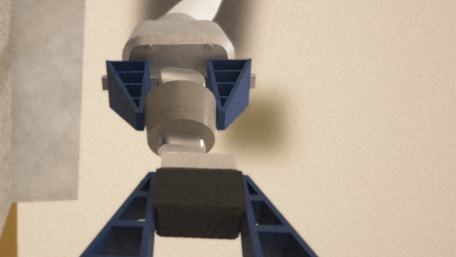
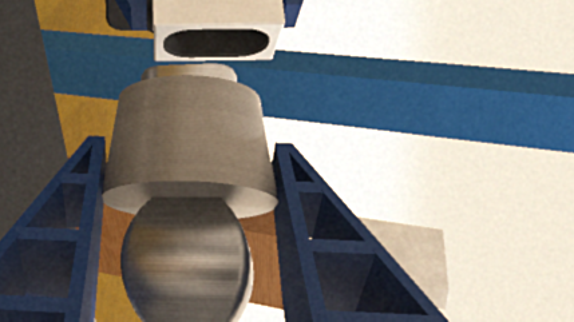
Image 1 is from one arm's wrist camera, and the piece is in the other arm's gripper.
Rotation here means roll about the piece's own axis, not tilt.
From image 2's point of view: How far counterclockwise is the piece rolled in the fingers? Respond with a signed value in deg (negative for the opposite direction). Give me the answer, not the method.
9.6
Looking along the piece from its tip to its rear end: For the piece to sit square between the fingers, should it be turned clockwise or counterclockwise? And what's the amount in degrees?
Counterclockwise, 9.6°
